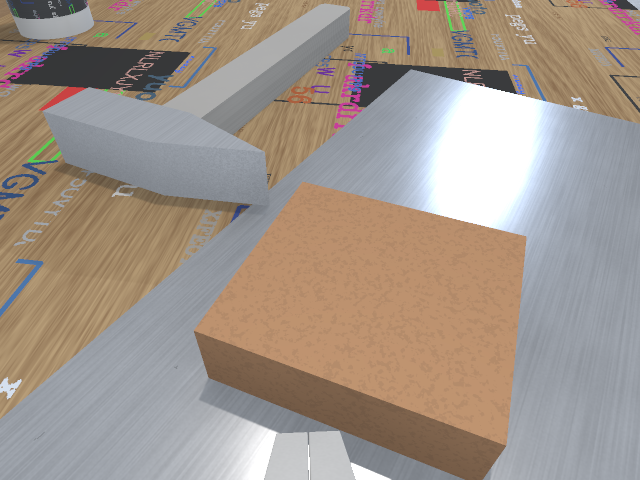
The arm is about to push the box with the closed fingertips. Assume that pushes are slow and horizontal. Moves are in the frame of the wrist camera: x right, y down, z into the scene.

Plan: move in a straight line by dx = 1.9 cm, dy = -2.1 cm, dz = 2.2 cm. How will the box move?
It slides, and turns counterclockwise by about 10° (seen from above).
